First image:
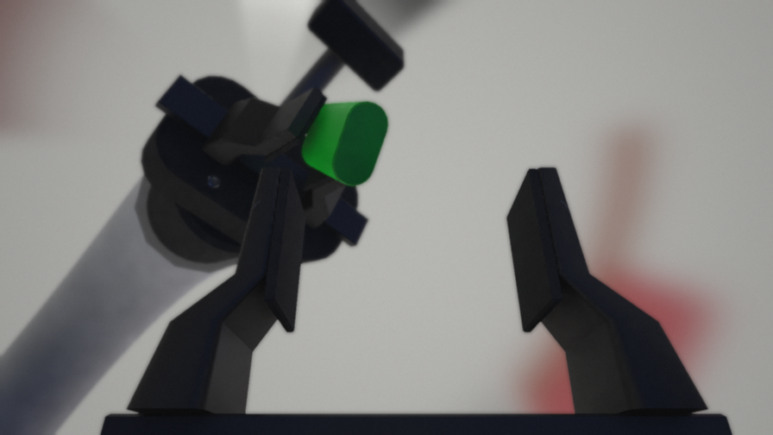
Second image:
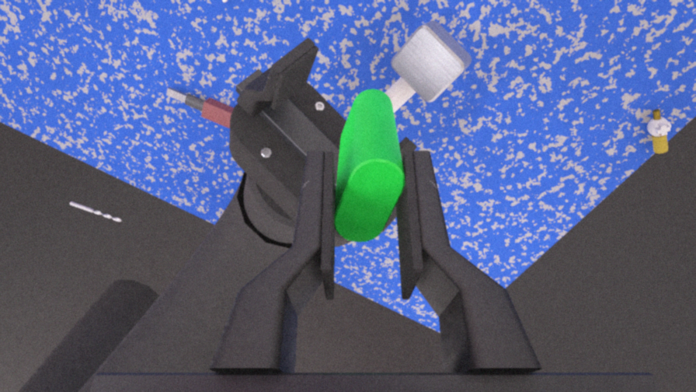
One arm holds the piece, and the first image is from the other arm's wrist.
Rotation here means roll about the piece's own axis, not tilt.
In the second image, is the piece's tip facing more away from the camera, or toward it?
away
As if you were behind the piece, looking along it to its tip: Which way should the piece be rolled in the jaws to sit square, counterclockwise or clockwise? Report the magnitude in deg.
counterclockwise, 19 deg
